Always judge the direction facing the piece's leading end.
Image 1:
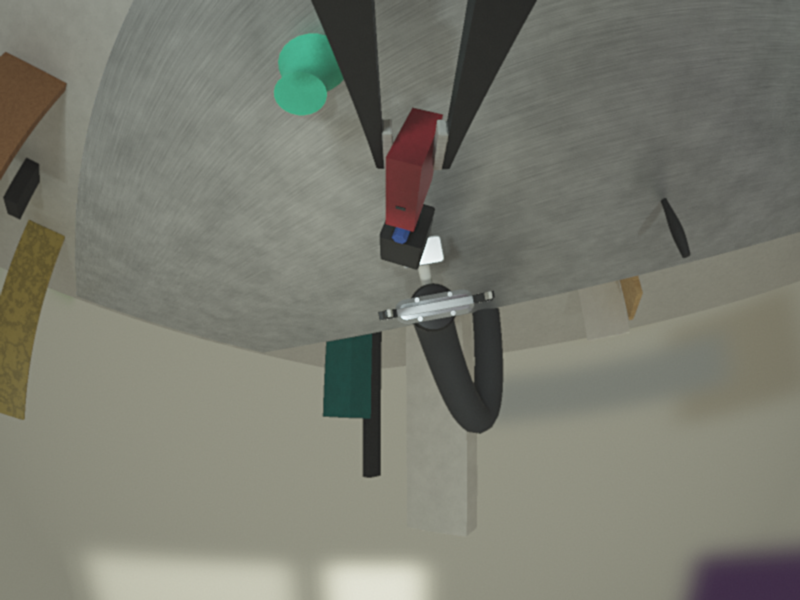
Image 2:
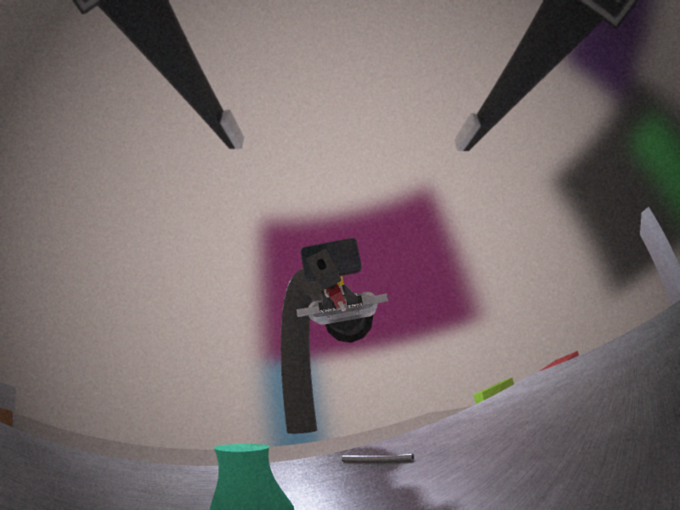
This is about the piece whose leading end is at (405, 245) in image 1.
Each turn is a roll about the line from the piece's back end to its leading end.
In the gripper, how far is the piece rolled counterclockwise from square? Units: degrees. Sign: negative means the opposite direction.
17.5
